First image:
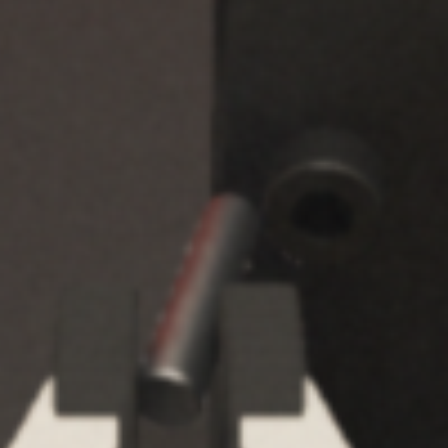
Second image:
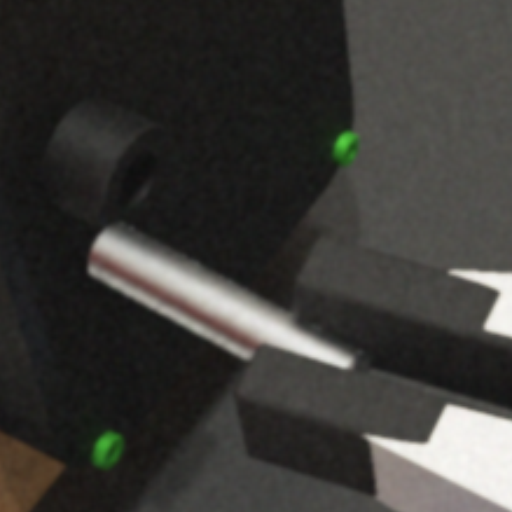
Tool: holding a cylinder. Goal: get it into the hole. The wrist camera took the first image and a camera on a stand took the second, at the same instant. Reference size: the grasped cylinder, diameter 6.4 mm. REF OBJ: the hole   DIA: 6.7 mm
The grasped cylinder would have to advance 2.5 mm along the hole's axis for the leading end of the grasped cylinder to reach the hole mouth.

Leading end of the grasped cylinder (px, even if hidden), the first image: (231, 220)
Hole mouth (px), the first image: (322, 217)
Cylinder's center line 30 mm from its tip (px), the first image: (170, 387)
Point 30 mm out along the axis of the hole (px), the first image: (297, 385)
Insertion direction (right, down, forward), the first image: [0.15, -0.51, 0.85]
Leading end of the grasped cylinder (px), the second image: (105, 248)
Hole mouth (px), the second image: (138, 180)
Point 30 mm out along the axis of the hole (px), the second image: (374, 289)
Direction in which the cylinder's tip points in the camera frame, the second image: [-0.84, -0.44, 0.32]
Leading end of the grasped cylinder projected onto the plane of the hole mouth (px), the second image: (86, 239)
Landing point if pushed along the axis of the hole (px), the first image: (234, 208)

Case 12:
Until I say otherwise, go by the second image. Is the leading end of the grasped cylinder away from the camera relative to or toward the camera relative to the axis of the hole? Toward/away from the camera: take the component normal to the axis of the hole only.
Toward

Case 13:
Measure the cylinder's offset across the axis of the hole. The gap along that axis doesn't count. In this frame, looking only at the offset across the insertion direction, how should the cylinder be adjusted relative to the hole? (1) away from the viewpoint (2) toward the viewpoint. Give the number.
1

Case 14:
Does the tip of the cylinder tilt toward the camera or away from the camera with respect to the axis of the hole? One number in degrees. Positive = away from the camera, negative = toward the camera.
2

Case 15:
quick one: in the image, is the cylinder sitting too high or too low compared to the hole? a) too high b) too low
b

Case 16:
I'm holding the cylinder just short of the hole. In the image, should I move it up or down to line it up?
up

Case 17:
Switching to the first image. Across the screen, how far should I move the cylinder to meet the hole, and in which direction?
9.4 mm to the right
